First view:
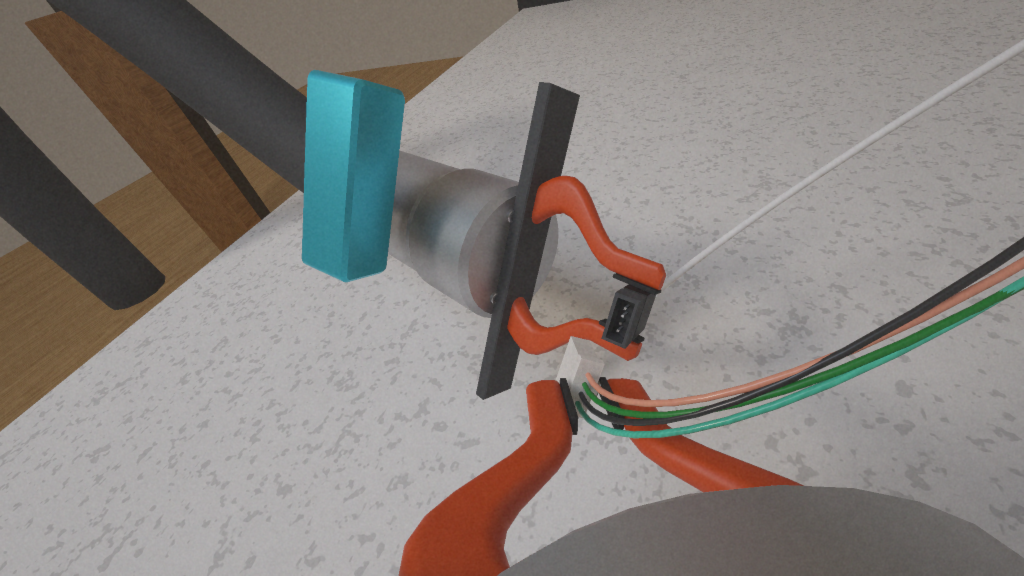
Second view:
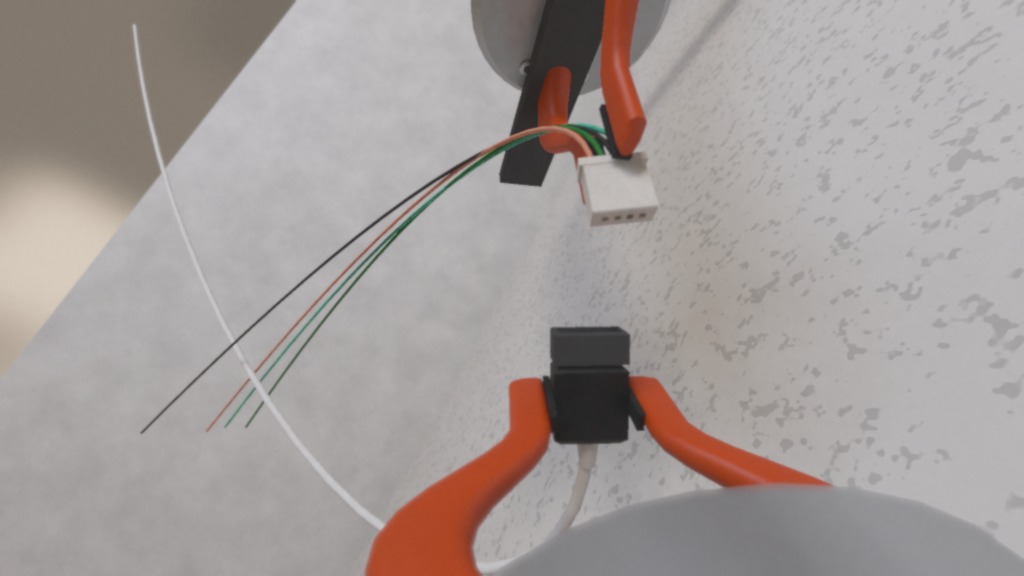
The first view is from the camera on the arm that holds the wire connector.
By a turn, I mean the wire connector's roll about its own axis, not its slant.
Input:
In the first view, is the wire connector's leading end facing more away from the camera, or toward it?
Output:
Away
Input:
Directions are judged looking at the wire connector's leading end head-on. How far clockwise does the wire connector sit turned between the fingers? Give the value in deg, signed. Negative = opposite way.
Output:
-16.4
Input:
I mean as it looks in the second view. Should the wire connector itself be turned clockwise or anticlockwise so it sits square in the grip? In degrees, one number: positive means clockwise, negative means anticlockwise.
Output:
16.4
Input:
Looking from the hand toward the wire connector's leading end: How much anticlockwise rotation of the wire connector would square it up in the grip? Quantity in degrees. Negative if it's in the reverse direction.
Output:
16.4
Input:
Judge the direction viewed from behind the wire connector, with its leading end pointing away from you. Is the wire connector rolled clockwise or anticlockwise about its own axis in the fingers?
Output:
Clockwise
